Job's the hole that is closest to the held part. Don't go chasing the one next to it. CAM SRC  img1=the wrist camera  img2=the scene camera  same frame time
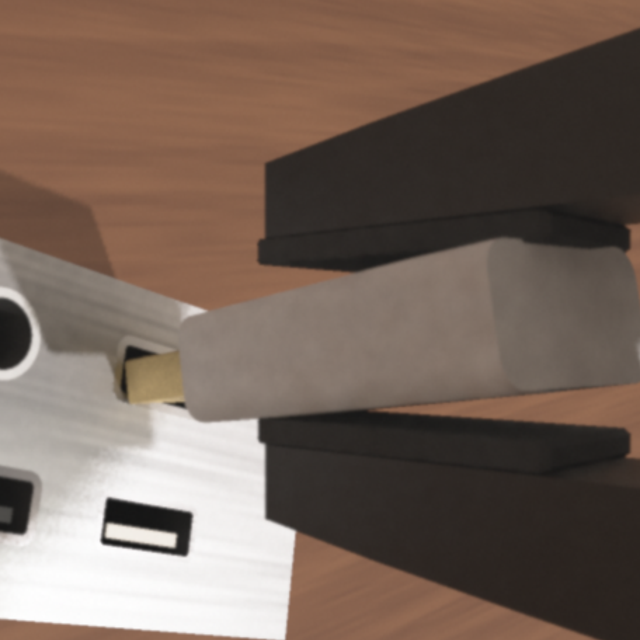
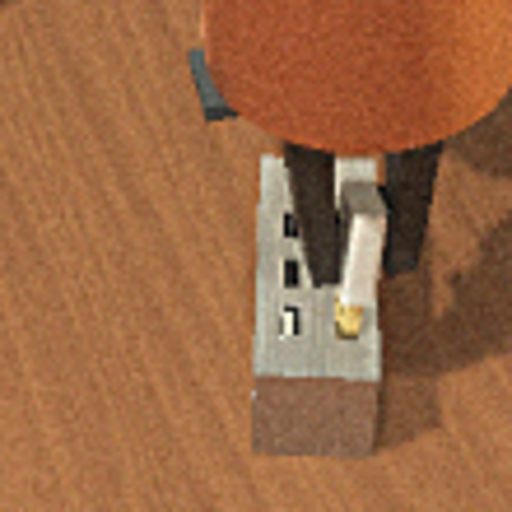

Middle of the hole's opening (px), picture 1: [167, 380]
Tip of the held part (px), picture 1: [171, 380]
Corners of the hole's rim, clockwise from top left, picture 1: [125, 343], [211, 369], [206, 414], [118, 392]
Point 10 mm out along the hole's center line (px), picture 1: [236, 376]
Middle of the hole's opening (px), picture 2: [346, 322]
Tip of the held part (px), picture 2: [346, 321]
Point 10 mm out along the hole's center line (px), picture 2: [348, 296]
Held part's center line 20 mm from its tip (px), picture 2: [354, 263]
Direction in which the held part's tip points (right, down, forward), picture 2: [-0.10, 0.77, 0.63]
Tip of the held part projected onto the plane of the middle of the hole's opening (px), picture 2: [346, 322]
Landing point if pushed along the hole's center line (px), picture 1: [166, 381]
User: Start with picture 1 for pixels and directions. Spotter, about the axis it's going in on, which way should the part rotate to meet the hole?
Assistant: Clockwise
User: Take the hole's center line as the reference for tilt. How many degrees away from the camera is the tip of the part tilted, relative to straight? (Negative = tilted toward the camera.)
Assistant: 4°
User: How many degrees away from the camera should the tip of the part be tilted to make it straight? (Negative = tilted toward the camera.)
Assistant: -4°
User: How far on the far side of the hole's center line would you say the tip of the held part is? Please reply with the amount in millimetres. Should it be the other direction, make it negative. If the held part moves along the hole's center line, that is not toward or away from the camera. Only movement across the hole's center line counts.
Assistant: 0.0
